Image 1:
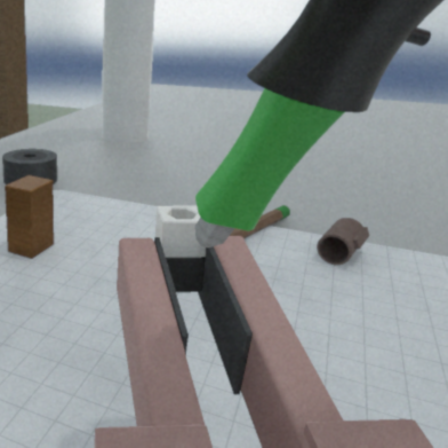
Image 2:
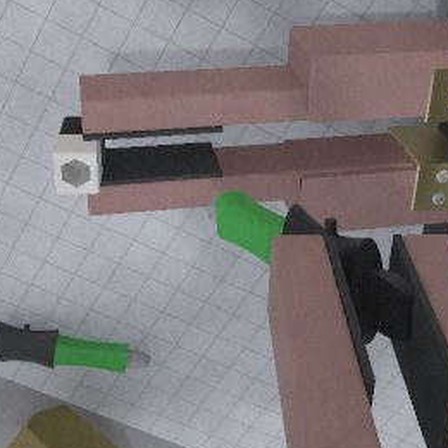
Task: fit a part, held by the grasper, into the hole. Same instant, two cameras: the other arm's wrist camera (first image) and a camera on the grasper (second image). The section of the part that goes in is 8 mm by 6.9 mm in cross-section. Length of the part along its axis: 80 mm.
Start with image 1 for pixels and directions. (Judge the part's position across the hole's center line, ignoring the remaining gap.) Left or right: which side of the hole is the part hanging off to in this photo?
right

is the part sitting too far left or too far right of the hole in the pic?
too far right

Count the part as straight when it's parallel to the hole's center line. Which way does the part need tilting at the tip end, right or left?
Right

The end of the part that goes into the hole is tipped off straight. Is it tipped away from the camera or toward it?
away

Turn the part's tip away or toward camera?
toward

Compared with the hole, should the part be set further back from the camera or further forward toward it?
Further back
